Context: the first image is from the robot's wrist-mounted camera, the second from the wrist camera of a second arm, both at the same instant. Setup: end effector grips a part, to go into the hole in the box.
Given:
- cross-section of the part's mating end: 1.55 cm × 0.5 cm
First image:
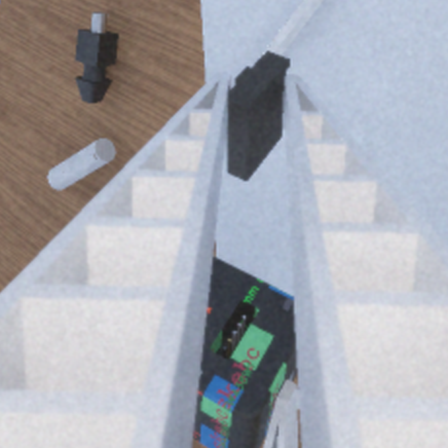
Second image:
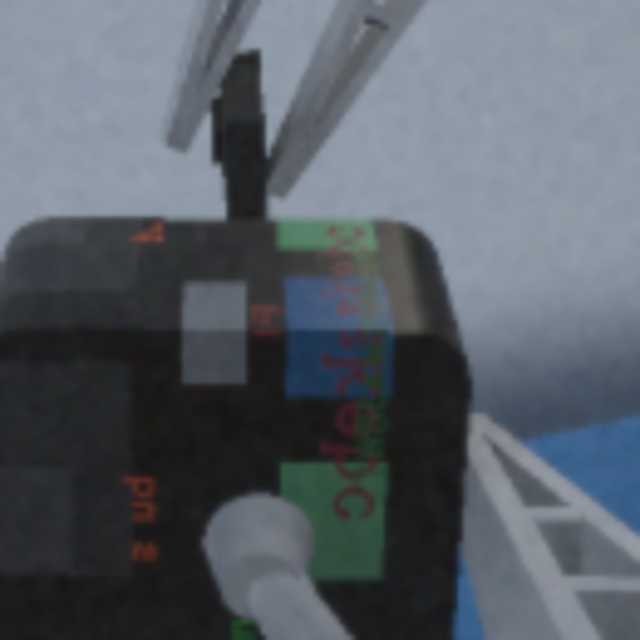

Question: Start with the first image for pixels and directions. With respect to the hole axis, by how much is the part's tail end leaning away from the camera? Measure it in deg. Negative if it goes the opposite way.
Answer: -3

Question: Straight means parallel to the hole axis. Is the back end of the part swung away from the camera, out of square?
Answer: No

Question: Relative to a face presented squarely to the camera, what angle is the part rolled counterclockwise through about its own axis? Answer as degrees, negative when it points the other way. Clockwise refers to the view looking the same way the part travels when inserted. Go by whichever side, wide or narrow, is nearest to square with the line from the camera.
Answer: -29

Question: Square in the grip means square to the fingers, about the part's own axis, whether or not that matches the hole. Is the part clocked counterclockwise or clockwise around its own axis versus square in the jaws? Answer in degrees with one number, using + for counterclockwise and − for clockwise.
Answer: -29

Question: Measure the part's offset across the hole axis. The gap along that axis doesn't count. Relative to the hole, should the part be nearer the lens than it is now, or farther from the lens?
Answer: Nearer

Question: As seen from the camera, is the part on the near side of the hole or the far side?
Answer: far
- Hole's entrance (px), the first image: (235,328)
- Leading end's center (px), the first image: (255,154)
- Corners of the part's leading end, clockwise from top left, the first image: (263,128), (283,136), (246,183), (226,173)
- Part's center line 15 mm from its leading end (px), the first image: (257,102)
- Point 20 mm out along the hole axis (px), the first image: (240,278)
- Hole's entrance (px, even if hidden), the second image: (255,404)
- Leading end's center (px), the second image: (246,181)
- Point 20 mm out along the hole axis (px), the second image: (252,307)
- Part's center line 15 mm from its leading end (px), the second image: (242,131)
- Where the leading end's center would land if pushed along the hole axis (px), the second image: (252,423)
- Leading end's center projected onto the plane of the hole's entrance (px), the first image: (238,322)

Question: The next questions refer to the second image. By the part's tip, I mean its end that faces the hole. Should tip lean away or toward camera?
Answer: toward

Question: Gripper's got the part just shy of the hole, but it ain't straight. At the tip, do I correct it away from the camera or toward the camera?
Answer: Toward
